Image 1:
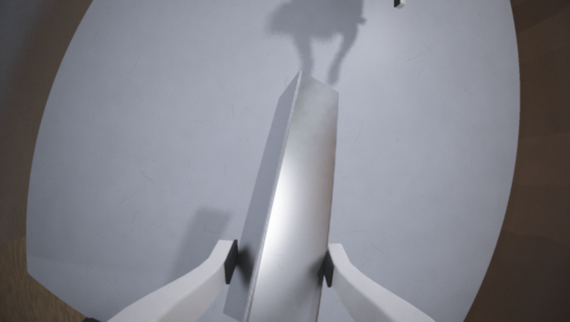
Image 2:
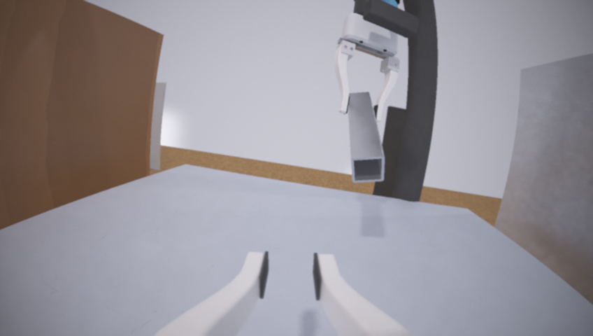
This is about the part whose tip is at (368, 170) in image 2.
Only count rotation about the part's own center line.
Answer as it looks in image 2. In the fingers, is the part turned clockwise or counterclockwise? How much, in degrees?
counterclockwise, 26°
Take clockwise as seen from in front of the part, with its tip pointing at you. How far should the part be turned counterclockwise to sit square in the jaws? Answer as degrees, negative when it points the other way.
-26
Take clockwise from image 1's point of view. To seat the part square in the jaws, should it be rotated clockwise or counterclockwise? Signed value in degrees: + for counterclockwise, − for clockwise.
26
